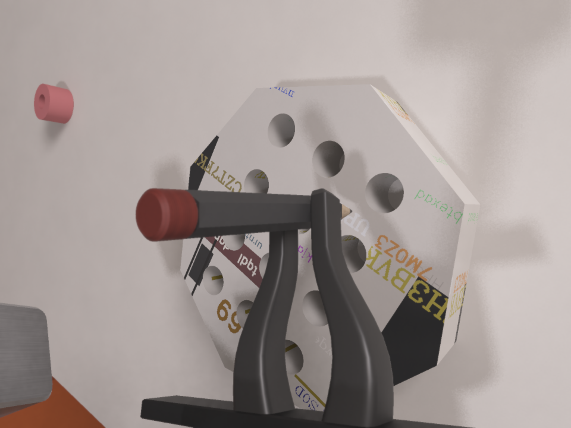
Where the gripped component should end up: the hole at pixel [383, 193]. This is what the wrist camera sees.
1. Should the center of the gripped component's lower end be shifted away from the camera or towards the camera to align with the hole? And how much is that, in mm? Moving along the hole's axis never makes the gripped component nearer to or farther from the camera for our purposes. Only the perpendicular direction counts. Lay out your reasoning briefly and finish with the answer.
Leading end at (351, 211), hole at (383, 193)
Gap along the axis ≈ 9.0 mm
Pushed straight in, it lands at (361, 211)
Its miss has a component of 22.1 px away from the camera
Scale that way ≈ 2.43 px/mm
Offset = 22.1 / 2.43 = 9.1 mm
Final answer: 9.1 mm towards
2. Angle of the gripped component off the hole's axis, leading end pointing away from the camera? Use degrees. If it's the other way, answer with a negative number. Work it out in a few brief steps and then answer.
If it were straight, the gripped component would be seen about 26° from end-on
It's seen about 26° from end-on
Its back end leans 26 - 26 = 0°
Final answer: 0
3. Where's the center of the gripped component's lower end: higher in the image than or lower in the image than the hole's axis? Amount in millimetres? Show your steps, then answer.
Leading end at (351, 211), hole at (383, 193)
Gap along the axis ≈ 9.0 mm
Pushed straight in, it lands at (361, 211)
Its miss has a component of 18.5 px down in the image
Scale that way ≈ 2.58 px/mm
Offset = 18.5 / 2.58 = 7.2 mm
Final answer: 7.2 mm lower
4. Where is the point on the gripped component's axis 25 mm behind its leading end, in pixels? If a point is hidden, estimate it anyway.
(316, 211)
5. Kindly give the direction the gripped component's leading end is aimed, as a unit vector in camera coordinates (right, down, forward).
[0.58, -0.01, 0.81]
